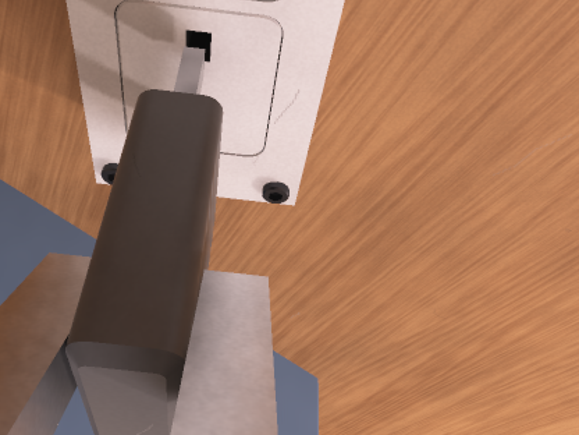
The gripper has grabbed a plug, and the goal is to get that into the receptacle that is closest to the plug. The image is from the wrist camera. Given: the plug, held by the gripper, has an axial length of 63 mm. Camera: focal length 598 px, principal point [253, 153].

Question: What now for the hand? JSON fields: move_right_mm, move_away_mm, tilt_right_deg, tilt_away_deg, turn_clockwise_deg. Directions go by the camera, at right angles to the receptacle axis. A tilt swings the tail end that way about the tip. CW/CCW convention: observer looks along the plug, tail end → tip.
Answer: {"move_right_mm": 0.2, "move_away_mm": -0.4, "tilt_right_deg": 0, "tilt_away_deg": 0, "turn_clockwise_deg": 0}

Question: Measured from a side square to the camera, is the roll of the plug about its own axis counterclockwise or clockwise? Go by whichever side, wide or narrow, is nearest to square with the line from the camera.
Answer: Counterclockwise
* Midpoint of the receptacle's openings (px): [197, 87]
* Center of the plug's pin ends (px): [193, 100]
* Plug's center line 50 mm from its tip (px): [148, 327]
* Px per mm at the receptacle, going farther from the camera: 3.5
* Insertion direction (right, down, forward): [0.07, -0.75, 0.66]
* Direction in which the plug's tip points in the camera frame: [0.07, -0.75, 0.66]

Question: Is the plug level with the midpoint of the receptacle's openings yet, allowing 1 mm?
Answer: No
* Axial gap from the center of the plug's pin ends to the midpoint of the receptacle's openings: 4 mm
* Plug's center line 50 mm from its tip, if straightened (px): [148, 327]
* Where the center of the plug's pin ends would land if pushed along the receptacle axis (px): [195, 88]
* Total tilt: 0°
